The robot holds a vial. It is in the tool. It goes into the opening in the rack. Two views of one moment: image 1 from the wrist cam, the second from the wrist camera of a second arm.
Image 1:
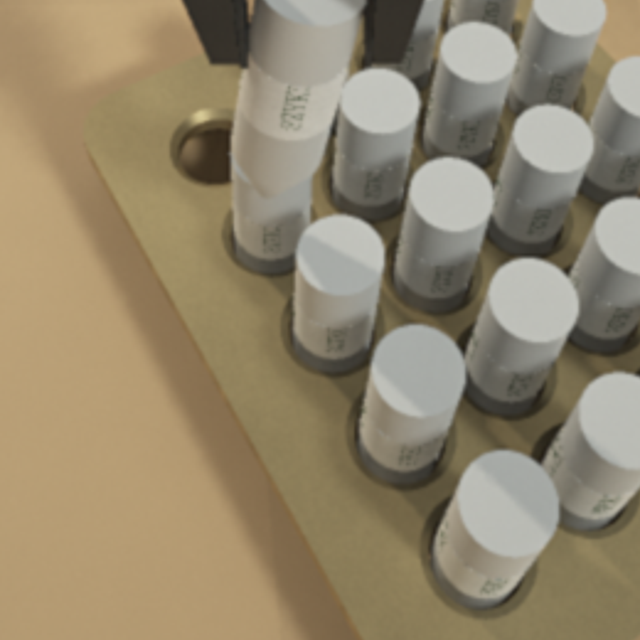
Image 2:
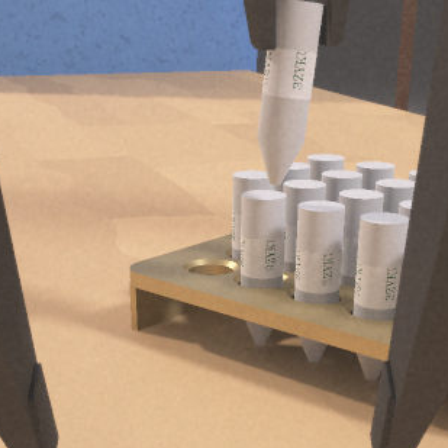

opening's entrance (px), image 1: (217, 146)
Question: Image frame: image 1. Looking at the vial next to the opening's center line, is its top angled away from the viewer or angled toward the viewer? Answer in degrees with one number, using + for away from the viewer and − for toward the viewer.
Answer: 0.1
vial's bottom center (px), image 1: (267, 189)
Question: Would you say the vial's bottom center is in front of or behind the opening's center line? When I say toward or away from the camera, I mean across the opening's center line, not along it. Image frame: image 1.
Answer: in front
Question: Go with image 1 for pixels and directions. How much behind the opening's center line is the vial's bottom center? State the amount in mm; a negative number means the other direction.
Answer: -30.8
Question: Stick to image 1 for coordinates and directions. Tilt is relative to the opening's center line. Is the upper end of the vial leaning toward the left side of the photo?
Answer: No
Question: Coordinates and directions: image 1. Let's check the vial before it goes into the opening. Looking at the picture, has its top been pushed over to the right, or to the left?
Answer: Right
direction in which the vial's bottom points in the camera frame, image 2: [-0.12, 0.90, 0.41]
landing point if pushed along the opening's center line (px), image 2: (271, 289)
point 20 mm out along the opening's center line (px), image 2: (210, 209)
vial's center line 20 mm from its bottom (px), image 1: (282, 120)
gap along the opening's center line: 34.0 mm
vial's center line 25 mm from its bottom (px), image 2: (285, 98)
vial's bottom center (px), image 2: (274, 183)
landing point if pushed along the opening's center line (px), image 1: (267, 281)
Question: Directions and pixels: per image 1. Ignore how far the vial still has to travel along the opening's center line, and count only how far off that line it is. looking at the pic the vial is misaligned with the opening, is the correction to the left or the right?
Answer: to the left
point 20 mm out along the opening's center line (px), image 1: (213, 90)
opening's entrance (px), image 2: (211, 266)
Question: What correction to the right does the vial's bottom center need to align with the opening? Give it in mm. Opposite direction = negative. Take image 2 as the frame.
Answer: -20.7
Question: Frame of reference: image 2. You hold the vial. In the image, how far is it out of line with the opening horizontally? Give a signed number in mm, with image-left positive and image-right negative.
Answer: -20.7 mm
